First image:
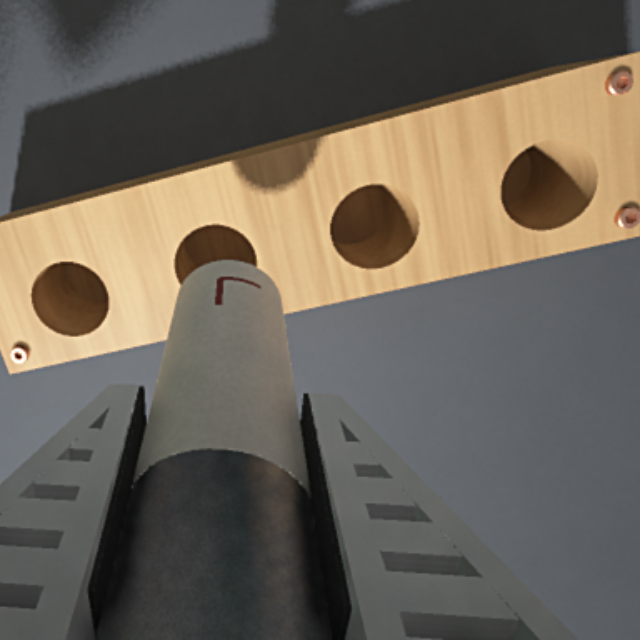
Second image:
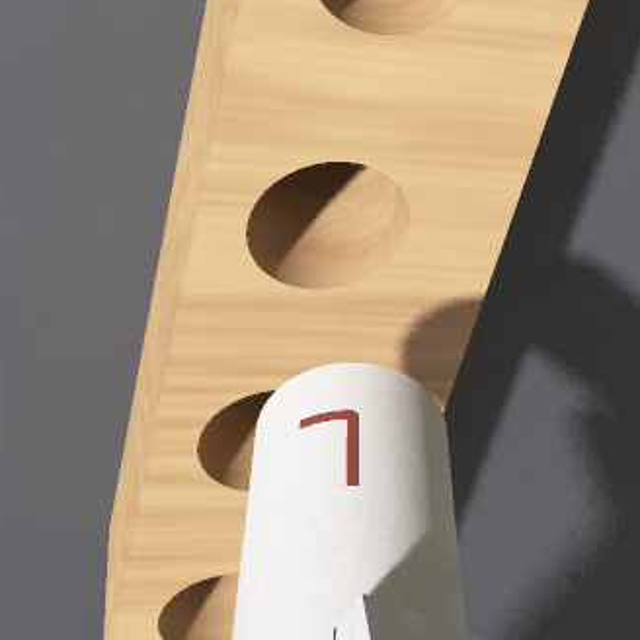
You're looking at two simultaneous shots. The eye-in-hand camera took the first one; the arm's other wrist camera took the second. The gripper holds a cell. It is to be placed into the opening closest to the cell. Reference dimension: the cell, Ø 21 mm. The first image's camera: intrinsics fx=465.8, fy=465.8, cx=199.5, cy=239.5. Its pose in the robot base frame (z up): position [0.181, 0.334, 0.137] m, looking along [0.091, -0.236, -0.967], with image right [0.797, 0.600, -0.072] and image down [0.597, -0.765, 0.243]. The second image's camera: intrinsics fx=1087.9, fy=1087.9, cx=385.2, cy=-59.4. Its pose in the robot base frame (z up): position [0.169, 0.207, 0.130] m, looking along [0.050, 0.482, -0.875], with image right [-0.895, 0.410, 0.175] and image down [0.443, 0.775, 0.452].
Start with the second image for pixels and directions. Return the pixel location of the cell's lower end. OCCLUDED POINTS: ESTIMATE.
[351, 434]
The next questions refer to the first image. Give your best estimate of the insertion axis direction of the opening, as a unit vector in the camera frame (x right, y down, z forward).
[0.07, -0.24, 0.97]
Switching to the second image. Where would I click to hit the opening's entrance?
[328, 227]
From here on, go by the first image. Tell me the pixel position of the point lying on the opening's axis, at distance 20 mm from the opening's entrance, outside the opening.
[211, 292]
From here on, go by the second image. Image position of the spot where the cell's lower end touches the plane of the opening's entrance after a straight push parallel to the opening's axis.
[319, 249]
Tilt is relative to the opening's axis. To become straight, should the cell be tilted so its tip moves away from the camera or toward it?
It should be tilted so its tip moves toward the camera.
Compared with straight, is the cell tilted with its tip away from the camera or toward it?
It's tilted with its tip away from the camera.
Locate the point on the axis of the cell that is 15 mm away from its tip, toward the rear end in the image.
[350, 556]
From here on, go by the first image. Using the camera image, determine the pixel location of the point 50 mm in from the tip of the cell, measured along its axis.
[217, 571]
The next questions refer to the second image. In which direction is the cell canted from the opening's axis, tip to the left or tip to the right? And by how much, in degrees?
Right, 8°
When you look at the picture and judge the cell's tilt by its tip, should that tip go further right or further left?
The tip should go further left.
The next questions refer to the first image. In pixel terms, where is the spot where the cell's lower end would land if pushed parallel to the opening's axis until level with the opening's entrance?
[230, 263]
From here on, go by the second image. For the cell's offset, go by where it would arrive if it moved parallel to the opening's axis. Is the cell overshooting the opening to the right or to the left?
left
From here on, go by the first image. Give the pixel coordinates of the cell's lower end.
[228, 306]
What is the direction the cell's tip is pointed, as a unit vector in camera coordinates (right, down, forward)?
[0.08, -0.41, 0.91]
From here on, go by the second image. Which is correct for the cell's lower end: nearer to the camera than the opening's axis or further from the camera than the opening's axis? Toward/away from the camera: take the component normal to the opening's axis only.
Further
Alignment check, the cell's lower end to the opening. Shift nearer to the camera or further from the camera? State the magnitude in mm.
Nearer, 3.4 mm
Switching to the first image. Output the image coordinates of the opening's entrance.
[215, 265]
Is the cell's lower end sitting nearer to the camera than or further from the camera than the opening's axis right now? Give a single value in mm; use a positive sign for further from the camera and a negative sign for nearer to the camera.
-0.8
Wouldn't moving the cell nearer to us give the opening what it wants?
No
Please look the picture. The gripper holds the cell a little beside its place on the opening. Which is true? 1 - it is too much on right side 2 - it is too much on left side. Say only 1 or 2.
1
